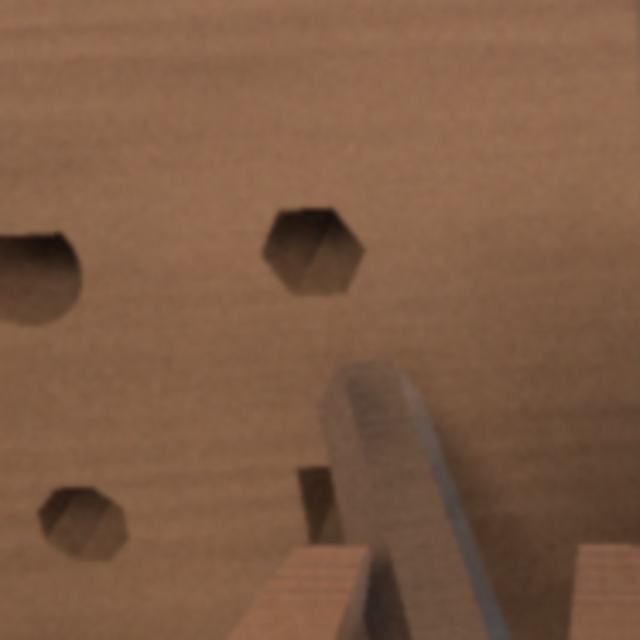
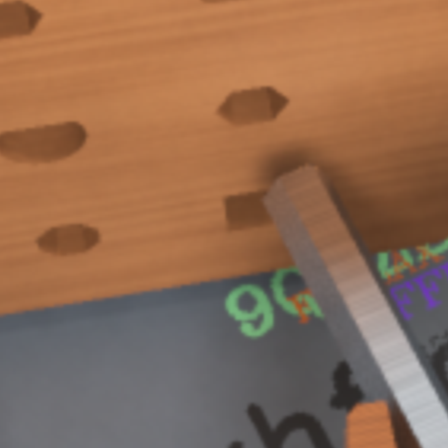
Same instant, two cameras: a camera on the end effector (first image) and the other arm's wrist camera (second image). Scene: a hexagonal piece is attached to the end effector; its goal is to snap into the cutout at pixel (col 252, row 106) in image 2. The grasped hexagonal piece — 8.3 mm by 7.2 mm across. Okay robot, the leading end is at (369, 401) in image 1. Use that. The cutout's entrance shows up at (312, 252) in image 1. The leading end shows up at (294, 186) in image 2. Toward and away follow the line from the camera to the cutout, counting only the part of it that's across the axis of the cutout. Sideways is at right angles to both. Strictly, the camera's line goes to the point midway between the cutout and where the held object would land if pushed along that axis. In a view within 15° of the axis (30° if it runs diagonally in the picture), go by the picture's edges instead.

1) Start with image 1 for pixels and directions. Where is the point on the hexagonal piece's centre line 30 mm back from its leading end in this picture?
(420, 576)
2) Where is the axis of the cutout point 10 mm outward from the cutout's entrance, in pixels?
(288, 299)
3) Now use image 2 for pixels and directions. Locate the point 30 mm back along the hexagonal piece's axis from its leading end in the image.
(408, 400)
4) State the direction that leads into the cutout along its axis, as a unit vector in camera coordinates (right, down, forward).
[-0.17, -0.90, 0.39]
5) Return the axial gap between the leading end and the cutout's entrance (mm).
4.5 mm
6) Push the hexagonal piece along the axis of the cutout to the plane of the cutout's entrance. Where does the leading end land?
(288, 152)
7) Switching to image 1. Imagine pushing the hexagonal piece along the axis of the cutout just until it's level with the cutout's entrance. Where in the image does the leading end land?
(377, 378)
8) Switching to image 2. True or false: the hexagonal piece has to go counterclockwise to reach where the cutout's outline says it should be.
True.
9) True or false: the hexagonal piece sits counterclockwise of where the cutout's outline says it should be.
False.
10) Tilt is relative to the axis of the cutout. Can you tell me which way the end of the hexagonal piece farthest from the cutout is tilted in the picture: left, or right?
Right
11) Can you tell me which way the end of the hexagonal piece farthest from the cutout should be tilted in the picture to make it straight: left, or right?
Left
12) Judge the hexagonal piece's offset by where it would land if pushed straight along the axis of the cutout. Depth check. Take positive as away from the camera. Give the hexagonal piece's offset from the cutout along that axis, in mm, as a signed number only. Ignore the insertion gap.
+11.5
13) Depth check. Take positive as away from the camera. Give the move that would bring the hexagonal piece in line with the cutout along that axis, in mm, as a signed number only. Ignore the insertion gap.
-11.5
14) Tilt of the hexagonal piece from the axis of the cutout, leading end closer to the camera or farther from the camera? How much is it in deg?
Farther, 1°
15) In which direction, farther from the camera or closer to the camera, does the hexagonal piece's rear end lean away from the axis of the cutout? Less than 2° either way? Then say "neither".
neither
